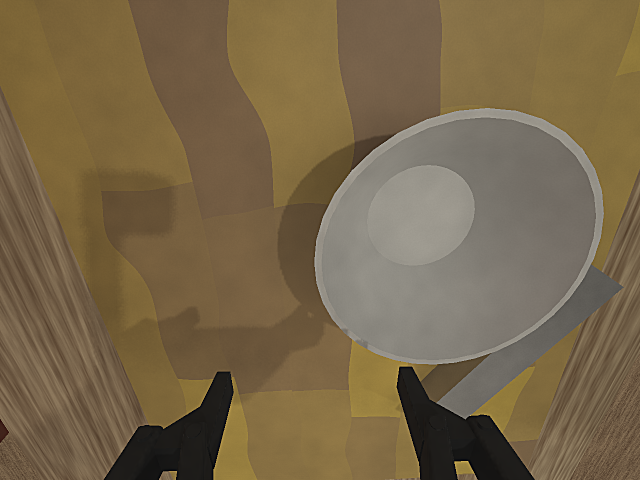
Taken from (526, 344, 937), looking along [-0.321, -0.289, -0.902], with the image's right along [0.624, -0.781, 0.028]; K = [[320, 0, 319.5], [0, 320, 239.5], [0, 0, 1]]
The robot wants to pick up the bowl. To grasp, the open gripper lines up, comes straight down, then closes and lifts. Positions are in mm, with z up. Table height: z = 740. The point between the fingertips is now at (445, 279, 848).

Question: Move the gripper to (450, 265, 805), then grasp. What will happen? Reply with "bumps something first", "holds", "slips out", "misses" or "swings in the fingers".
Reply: misses

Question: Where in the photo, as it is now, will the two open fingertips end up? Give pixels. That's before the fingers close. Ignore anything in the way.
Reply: (277, 320) and (402, 317)
